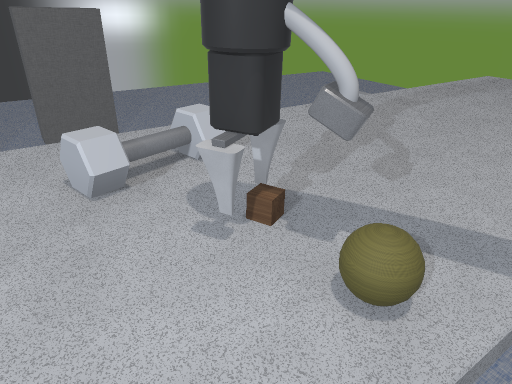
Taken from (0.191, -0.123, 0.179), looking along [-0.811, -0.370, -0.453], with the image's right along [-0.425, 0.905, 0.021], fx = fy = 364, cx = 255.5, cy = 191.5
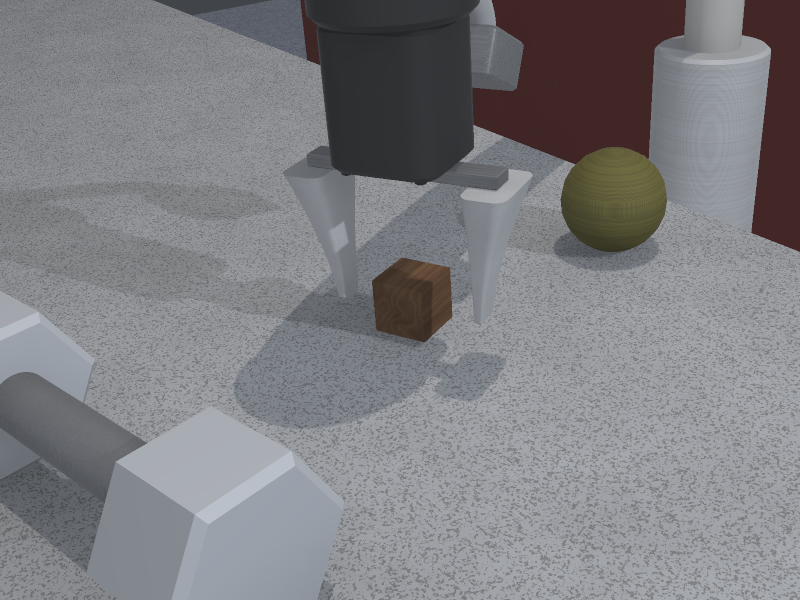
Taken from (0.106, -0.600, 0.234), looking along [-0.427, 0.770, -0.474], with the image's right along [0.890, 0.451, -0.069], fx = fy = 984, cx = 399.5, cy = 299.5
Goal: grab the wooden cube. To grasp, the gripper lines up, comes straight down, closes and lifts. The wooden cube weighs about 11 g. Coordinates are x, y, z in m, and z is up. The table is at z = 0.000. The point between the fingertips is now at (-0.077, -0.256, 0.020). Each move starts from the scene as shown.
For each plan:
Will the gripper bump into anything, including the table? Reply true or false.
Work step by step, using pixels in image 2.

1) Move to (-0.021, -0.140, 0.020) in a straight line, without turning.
Path of the gripper's tip: (413, 305) to (609, 221)
Height above the table: 0.020 m to 0.020 m
After 0.021 m, a finger hits the wooden cube at (382, 272).
Answer: true

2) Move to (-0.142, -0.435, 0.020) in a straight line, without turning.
Path of the gripper's tip: (413, 305) to (10, 514)
Height above the table: 0.020 m to 0.020 m
After 0.132 m, a finger hits the dumbbell at (68, 398).
Answer: true

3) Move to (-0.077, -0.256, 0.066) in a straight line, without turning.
Path of the gripper's tip: (413, 305) to (407, 213)
Height above the table: 0.020 m to 0.066 m
Nothing is in the way.
Answer: false

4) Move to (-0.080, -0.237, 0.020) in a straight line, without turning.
Path of the gripper's tip: (413, 305) to (425, 286)
Height above the table: 0.020 m to 0.020 m
Nothing is in the way.
Answer: false

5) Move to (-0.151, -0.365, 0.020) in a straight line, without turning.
Path of the gripper's tip: (413, 305) to (127, 399)
Height above the table: 0.020 m to 0.020 m
After 0.113 m, a finger hits the dumbbell at (86, 355).
Answer: true
